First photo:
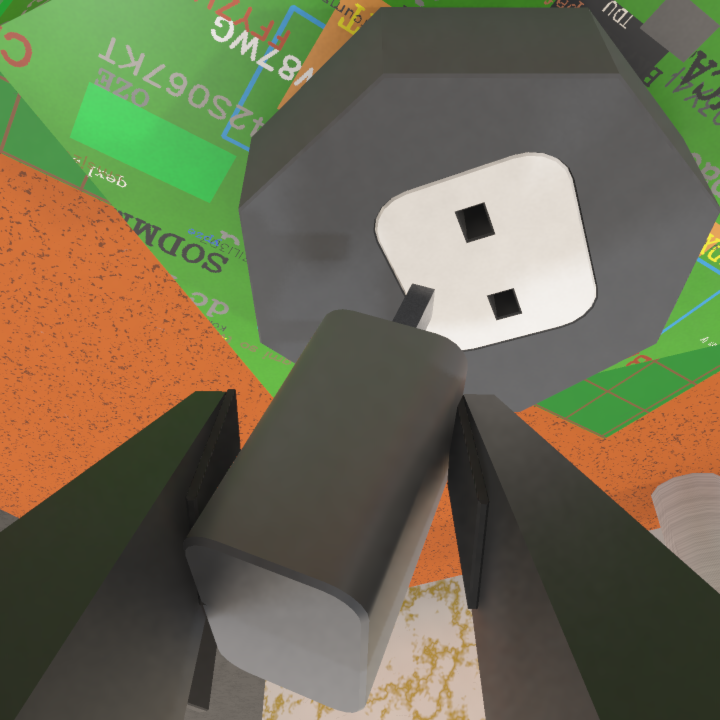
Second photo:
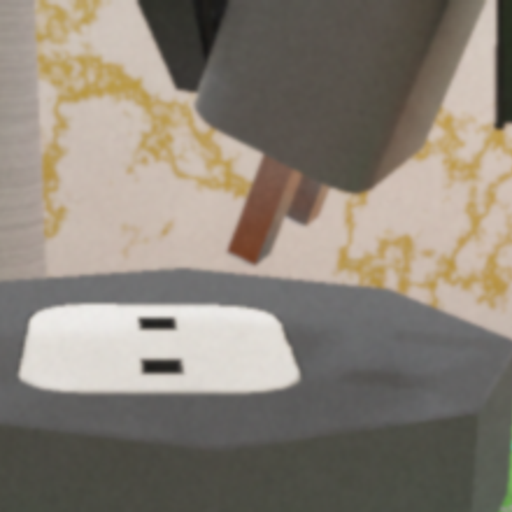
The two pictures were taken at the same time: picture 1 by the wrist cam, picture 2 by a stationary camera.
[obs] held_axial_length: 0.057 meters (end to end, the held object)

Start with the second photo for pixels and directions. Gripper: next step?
Swing the held object's tail end 19° to the left and 10° away from the viewer, pivoting on its tip. Roll it 23° anticlockwise, as seen from its tail end. Move the held object 15.1 mm to the left and 0.7 mm toward the viewer. Then guide it straight in.
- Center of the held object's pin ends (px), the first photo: (418, 344)
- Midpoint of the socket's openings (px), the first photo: (490, 266)
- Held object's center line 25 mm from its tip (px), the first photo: (369, 449)
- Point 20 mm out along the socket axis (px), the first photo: (505, 345)
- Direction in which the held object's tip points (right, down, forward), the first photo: [0.36, -0.67, 0.64]
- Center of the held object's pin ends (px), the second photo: (274, 236)
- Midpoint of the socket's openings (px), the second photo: (159, 344)
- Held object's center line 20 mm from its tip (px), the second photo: (329, 95)
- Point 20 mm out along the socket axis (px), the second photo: (157, 193)
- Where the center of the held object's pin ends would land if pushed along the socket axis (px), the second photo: (272, 345)
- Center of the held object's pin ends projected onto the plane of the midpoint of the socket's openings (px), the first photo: (414, 287)

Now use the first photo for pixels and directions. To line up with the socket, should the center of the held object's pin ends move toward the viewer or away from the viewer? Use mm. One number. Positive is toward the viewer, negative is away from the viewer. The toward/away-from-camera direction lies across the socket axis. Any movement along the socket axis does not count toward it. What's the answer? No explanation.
+2.8

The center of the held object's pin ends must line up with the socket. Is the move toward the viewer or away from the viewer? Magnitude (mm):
2.8 mm toward
